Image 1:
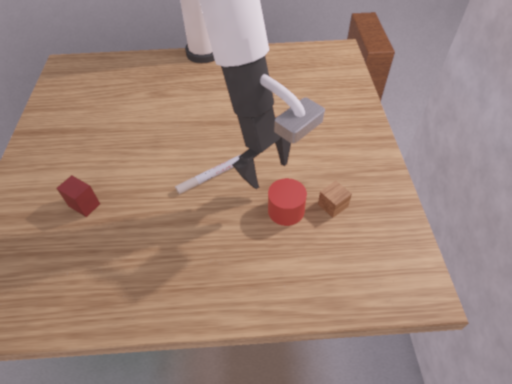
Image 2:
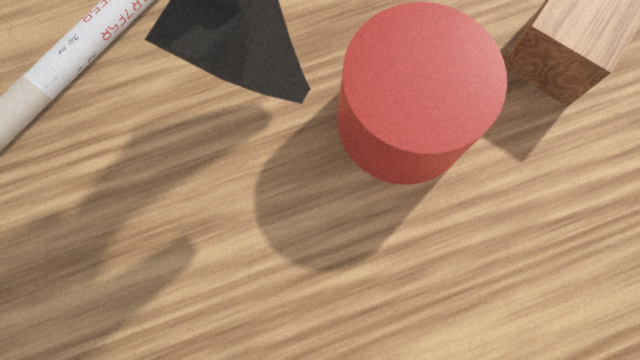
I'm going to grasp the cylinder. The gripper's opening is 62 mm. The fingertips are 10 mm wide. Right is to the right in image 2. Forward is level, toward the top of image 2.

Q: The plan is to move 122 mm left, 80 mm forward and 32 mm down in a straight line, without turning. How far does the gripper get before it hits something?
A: All the way
